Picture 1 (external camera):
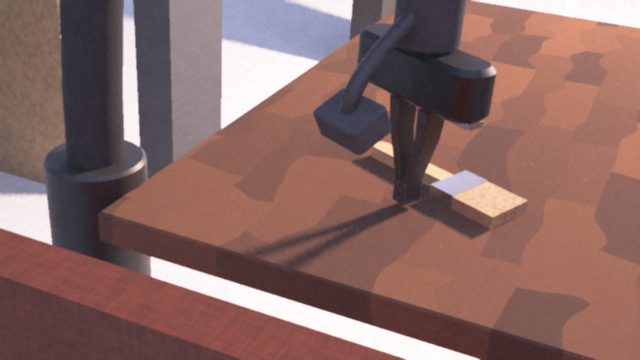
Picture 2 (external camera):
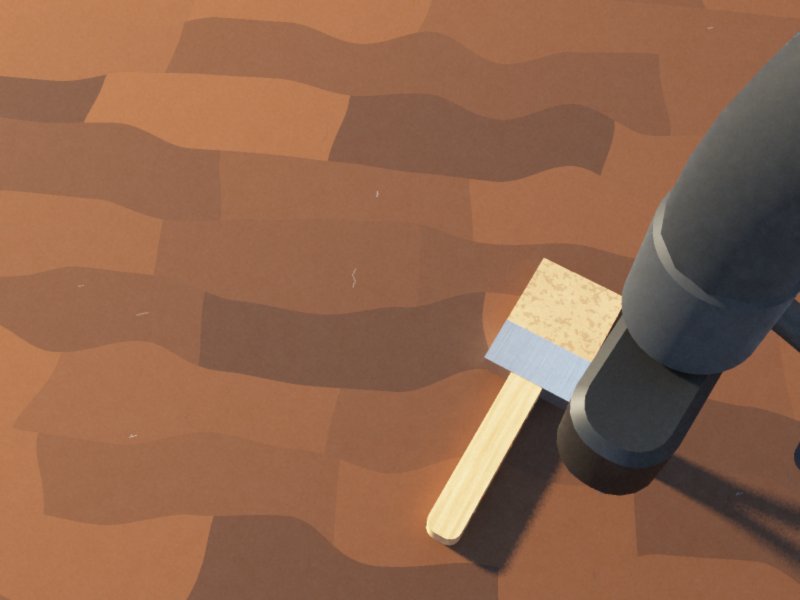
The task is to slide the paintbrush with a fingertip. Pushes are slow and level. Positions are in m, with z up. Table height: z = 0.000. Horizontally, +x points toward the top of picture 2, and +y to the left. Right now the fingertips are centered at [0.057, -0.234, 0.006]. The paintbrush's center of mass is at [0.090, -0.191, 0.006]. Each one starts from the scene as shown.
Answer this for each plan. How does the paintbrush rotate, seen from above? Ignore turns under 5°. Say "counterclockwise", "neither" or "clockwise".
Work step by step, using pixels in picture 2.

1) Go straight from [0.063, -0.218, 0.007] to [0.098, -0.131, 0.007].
Center of mass: [529, 376]
Path: [585, 425] to [417, 362]
Looking along the push, its line passes 0.015 m left of the center of mass.
Pushing on the left turns it clockwise.
Answer: clockwise

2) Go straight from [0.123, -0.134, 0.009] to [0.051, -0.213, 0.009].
Center of mass: [529, 376]
Path: [422, 318] to [578, 446]
Looking along the push, its line passes 0.014 m right of the center of mass.
Pushing on the right turns it counterclockwise.
Answer: counterclockwise

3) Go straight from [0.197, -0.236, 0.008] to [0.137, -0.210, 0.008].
Center of mass: [529, 376]
Path: [596, 205] to [559, 296]
Looking along the push, its line passes 0.001 m right of the center of mass.
That leaves almost no lever to turn it.
Answer: neither
